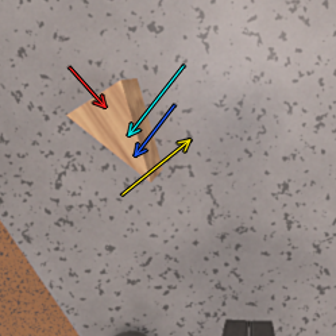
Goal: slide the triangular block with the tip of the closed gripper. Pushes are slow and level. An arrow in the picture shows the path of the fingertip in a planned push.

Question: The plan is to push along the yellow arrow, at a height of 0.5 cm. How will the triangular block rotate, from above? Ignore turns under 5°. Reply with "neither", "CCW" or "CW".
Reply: CCW

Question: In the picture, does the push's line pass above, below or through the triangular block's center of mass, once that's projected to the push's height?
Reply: Below it

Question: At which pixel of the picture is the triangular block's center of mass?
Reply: [122, 123]

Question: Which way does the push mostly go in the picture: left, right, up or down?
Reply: right

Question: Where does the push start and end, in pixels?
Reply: From [122, 194] to [189, 140]
